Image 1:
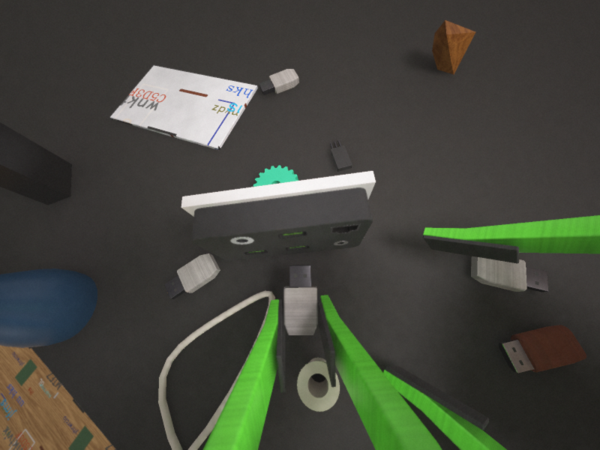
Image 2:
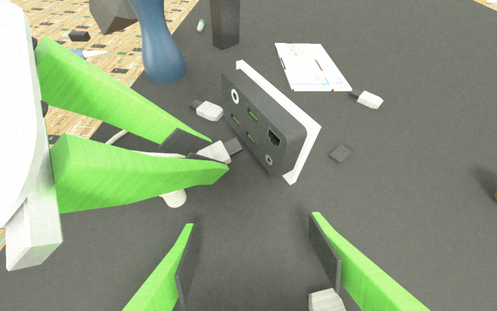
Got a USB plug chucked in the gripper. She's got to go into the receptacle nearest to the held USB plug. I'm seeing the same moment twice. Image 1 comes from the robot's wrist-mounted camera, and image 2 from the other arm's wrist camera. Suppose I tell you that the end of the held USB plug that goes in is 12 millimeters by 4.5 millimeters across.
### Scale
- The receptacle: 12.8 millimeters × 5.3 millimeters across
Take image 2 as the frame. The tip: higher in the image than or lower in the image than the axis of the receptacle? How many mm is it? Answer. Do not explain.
Lower, 1 mm
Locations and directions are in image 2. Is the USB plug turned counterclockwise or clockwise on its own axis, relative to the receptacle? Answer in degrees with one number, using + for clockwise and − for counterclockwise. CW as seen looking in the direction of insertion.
6.1
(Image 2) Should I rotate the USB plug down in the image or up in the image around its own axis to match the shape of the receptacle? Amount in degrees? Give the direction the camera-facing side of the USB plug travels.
Up, 6.1°
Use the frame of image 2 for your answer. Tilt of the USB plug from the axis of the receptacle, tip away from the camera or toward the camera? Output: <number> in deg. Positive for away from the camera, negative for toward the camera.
-14.0
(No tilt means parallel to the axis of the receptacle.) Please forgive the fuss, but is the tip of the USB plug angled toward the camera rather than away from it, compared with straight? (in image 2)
Yes
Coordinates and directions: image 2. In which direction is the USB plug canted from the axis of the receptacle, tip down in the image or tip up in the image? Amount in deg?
Up, 3.5°
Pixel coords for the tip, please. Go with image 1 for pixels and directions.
(300, 265)
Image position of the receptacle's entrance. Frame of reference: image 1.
(297, 247)
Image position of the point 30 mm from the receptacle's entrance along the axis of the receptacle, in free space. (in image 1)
(302, 301)
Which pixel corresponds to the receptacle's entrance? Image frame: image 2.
(250, 138)
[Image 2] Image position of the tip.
(239, 143)
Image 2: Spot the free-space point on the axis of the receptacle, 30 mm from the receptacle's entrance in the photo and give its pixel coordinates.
(216, 152)
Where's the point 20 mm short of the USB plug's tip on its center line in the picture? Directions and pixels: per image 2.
(216, 155)
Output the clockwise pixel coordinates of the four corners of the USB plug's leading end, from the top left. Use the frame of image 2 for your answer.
(236, 136), (242, 148), (243, 151), (237, 139)
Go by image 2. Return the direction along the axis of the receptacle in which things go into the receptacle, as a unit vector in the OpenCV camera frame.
[0.84, -0.39, 0.37]
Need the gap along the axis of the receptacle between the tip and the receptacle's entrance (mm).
10 mm
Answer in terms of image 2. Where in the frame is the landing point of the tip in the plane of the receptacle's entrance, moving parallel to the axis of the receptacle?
(250, 139)
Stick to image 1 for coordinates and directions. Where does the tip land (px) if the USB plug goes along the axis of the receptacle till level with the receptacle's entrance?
(298, 248)
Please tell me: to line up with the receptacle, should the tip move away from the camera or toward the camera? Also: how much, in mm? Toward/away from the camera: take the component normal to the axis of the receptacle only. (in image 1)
Toward, 1 mm
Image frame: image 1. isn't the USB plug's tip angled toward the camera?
yes
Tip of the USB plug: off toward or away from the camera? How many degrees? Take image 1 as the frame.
Toward, 13.7°
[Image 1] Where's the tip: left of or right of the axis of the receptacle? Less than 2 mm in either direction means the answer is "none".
none
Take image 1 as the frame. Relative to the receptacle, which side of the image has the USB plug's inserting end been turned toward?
Right
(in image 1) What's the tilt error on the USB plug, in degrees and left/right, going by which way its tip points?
4.6° right
